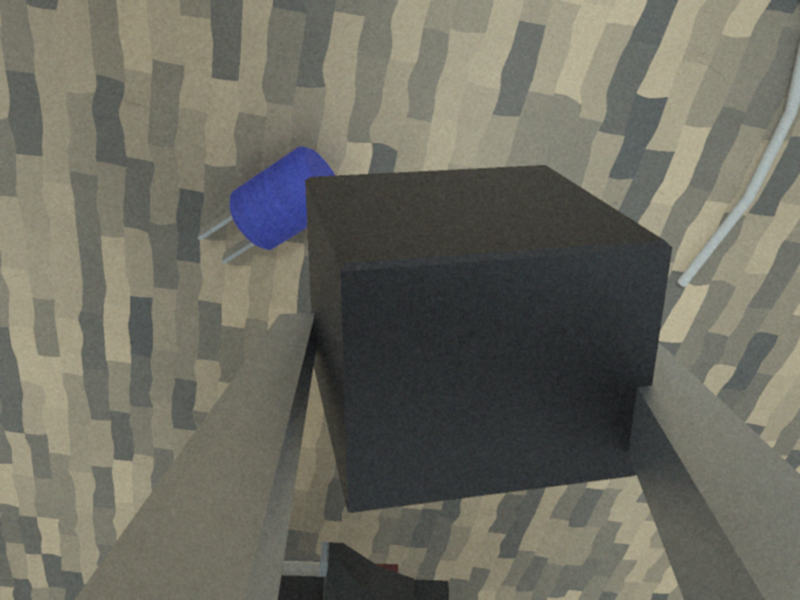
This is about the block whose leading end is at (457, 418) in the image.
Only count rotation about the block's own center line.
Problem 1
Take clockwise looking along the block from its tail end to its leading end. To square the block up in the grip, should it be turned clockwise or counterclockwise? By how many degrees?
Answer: 12° clockwise
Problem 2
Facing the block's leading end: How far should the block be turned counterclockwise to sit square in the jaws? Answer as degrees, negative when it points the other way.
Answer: 12
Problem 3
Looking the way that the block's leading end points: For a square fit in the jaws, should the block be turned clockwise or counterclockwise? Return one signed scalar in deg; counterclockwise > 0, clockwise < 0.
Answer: -12
